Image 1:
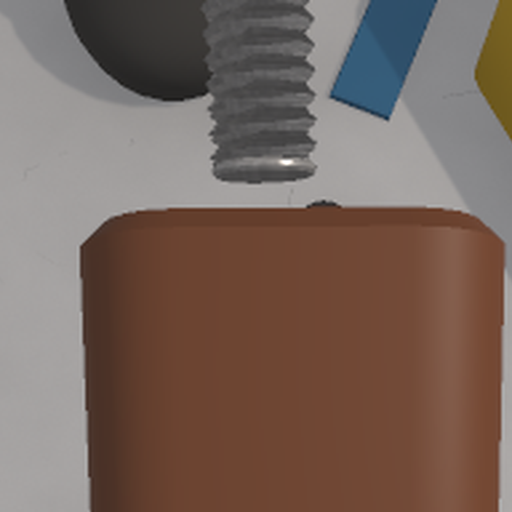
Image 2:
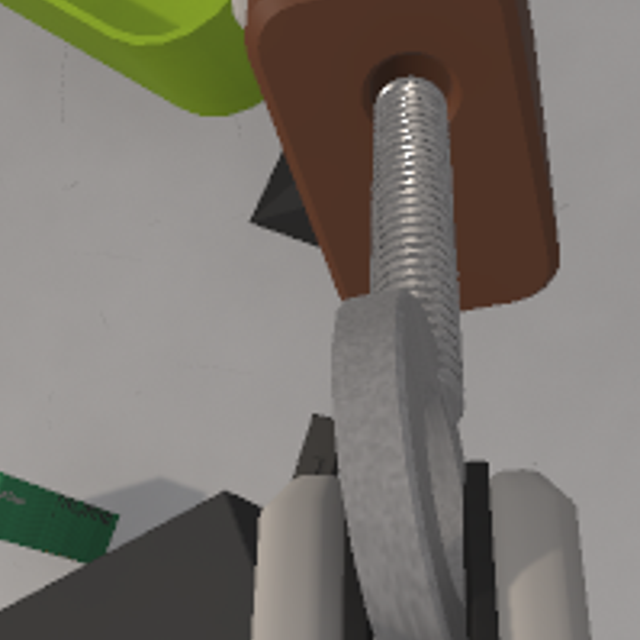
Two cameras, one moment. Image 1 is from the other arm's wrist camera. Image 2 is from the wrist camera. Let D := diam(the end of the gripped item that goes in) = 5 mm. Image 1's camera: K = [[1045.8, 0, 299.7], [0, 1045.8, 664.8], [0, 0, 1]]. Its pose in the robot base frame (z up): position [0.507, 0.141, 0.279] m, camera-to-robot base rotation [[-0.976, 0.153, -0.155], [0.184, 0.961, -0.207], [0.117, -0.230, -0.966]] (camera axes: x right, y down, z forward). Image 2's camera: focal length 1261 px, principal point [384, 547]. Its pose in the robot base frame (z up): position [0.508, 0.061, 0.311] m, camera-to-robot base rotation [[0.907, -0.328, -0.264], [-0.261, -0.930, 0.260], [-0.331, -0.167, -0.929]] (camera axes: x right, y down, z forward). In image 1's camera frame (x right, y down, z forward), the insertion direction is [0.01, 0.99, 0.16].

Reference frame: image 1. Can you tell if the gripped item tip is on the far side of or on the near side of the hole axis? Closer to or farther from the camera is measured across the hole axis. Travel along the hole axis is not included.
Near side
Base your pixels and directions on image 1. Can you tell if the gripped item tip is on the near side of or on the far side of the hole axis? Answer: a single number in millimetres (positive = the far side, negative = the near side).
-1.3
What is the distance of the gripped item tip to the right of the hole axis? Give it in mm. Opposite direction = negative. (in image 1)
-0.2
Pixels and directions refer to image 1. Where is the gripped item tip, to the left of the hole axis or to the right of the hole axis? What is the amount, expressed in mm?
Left, 0.2 mm
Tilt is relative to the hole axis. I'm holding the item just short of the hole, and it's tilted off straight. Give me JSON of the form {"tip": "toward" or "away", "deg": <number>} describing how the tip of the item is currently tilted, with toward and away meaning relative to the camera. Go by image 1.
{"tip": "away", "deg": 8}
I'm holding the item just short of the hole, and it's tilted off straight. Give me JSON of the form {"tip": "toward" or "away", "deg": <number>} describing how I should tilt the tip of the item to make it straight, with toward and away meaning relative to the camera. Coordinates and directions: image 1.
{"tip": "toward", "deg": 8}
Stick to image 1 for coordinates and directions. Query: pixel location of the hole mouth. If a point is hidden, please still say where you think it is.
[270, 255]
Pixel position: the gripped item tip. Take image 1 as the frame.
[264, 176]
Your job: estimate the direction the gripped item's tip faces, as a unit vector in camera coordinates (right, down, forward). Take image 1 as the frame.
[0.03, 0.95, 0.30]
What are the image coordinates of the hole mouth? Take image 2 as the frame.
[411, 96]
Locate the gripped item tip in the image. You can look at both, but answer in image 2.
[410, 109]
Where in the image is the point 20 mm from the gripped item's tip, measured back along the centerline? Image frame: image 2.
[413, 291]
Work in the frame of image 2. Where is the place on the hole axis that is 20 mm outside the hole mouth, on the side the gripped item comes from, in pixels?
[416, 306]
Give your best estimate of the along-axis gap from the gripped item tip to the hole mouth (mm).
3.2 mm
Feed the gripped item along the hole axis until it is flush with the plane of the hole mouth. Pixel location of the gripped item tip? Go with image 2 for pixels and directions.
[409, 80]
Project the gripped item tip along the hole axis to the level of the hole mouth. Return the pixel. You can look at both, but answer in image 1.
[265, 249]
